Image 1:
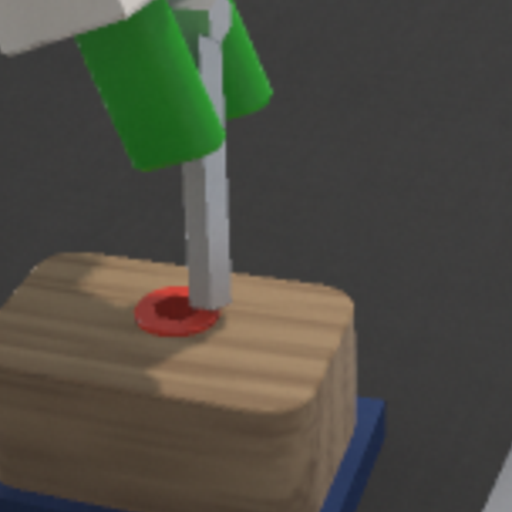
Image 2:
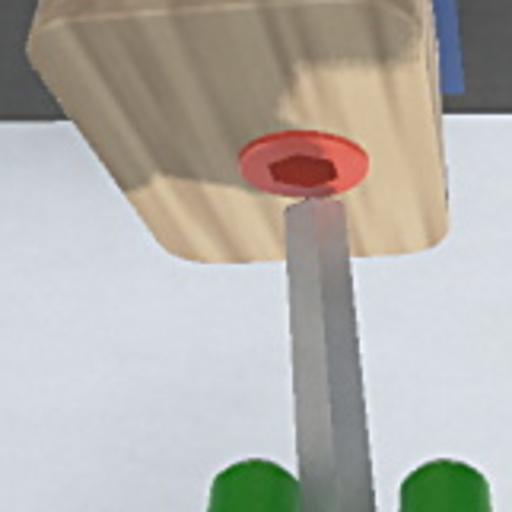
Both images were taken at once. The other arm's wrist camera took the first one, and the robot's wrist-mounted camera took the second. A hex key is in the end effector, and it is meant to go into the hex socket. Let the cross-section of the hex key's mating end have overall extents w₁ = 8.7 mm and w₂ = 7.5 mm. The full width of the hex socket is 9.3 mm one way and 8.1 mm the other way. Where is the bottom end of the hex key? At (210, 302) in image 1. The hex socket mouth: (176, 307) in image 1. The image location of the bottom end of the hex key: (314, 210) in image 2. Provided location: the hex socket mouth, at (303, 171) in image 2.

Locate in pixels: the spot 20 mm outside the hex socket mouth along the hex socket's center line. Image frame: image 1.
(170, 212)

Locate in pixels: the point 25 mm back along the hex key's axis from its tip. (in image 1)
(204, 173)

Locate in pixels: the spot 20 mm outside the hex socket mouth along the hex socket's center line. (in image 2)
(295, 351)

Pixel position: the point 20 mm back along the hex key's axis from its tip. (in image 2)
(328, 386)

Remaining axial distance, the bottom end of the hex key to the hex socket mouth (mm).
2.0 mm

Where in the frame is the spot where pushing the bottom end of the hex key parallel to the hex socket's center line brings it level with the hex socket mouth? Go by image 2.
(314, 194)

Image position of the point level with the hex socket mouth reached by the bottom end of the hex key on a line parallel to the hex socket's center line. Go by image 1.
(211, 311)

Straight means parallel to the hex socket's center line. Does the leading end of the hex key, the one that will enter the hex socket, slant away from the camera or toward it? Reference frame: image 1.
toward

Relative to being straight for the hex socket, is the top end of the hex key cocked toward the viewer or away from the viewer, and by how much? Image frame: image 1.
Away from the viewer, 7°

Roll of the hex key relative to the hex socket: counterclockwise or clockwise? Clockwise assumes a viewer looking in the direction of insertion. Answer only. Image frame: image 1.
clockwise

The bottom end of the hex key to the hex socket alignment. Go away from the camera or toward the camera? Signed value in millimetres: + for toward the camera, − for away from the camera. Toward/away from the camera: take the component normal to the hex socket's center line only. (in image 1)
-2.1

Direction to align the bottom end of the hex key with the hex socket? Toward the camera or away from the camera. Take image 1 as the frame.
away

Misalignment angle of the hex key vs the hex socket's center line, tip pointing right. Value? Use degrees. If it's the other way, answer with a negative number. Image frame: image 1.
-1

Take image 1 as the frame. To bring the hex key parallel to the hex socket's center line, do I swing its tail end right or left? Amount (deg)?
1 degree left

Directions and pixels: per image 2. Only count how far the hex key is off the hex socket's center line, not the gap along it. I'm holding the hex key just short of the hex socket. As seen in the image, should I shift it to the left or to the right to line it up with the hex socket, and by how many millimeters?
To the left, 1.5 mm
